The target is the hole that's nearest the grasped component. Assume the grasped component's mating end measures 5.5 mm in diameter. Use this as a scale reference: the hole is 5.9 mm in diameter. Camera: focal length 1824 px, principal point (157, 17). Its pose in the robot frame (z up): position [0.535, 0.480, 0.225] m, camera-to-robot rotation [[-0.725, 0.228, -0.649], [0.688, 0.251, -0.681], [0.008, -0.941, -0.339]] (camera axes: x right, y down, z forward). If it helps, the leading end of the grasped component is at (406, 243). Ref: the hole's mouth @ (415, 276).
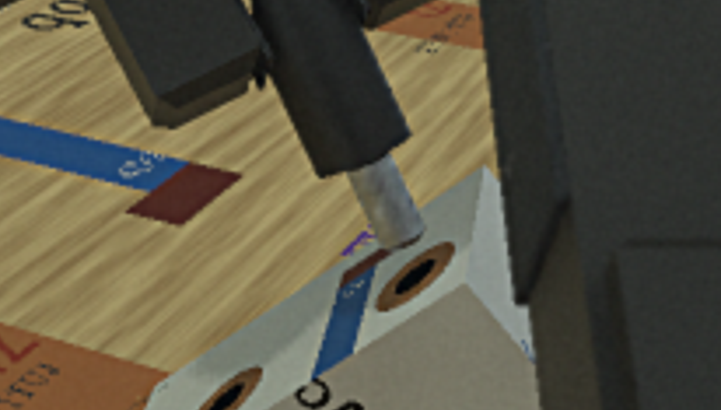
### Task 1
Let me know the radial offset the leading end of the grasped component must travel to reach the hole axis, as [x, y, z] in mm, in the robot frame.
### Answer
[1.2, -0.5, -1.0]
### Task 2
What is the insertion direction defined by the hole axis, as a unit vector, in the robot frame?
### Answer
[-0.37, 0.56, -0.74]
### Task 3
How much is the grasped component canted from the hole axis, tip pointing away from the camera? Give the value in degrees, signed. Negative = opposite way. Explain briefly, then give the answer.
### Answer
If it were straight, the grasped component would be seen about 73° from end-on
It's seen about 78° from end-on
Its tail end leans 78 - 73 = 5° further from the camera, so its tip points nearer to the camera
Answer: -5
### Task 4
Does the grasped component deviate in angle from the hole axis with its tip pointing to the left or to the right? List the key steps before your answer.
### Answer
Tip at (406, 243)
20 mm back along its center line: (329, 81)
If it were straight, that would be at (291, 108)
The difference has a component of 46.6 px to the right
At about 9.05 px/mm, that's 46.6 / 9.05 = 5.1 mm
Its tail end leans asin(5.1 / 20) = 15° that way, so its tip points to the left
Answer: Left
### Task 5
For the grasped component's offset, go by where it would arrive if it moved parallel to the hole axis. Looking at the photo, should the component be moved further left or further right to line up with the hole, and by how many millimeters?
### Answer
Further left, 1.6 mm
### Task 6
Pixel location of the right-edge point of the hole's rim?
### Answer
(435, 259)
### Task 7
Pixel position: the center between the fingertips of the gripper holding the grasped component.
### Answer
(314, 50)
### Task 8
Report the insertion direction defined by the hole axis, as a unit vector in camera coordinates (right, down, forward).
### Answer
[0.65, 0.76, 0.11]
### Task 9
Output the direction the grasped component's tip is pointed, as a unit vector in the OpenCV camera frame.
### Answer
[0.43, 0.90, 0.04]
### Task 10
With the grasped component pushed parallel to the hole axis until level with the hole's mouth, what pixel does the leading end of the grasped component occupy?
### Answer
(426, 267)
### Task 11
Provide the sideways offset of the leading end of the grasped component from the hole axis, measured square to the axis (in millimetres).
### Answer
1.6
